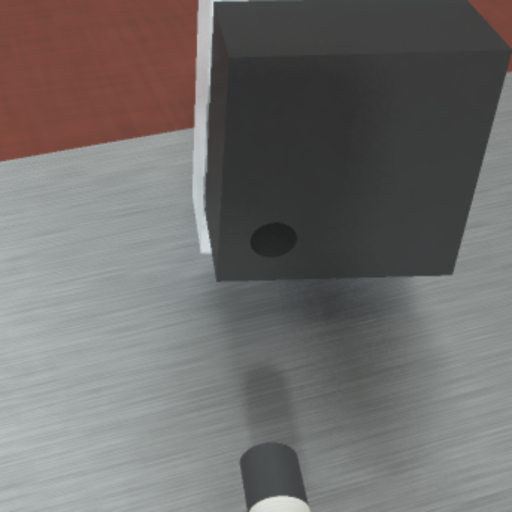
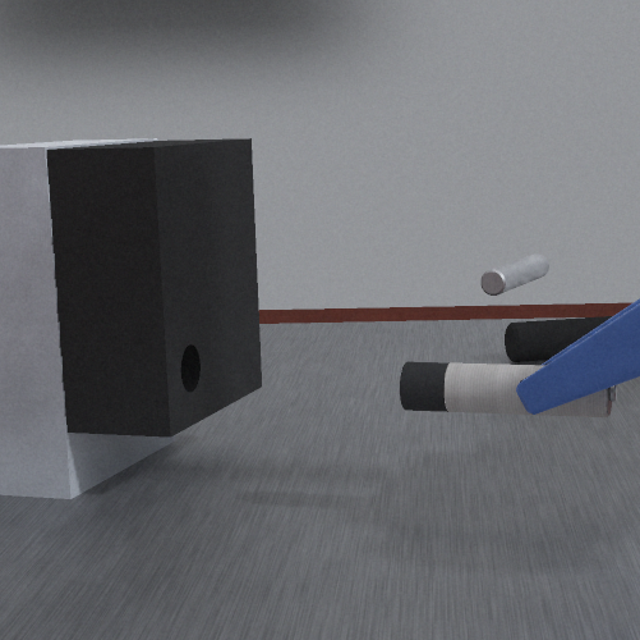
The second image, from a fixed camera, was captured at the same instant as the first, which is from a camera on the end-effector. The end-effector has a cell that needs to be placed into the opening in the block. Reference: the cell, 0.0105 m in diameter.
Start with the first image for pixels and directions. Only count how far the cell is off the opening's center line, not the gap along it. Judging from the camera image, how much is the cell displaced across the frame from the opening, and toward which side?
11.0 mm toward the left
